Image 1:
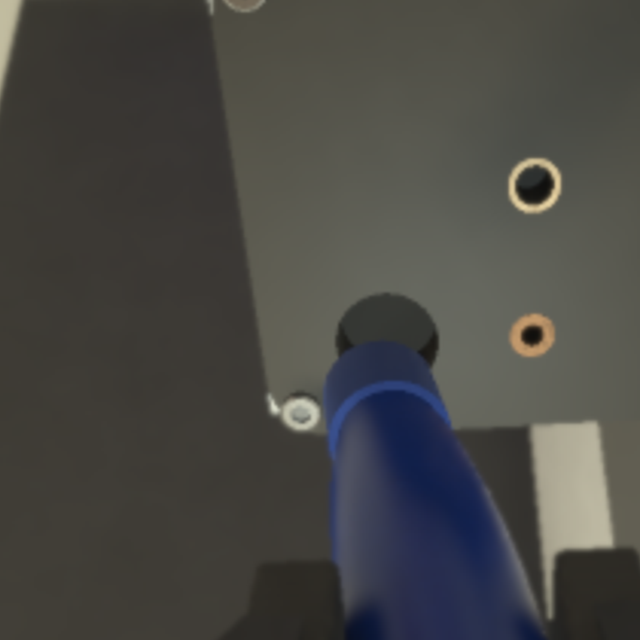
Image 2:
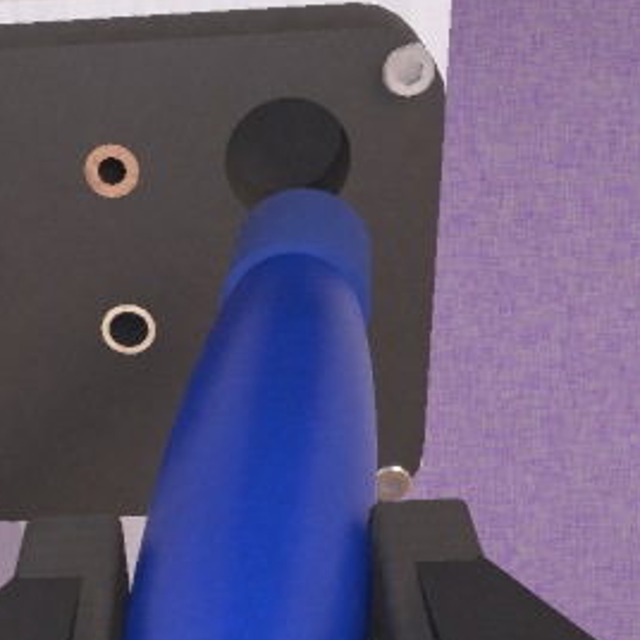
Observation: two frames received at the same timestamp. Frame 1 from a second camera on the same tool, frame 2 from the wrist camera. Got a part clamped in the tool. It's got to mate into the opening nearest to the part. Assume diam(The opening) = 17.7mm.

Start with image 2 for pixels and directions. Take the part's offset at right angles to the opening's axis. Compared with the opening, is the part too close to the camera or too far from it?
Too far
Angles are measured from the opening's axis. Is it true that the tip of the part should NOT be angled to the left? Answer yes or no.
no
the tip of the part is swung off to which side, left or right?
right
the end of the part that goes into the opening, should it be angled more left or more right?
left
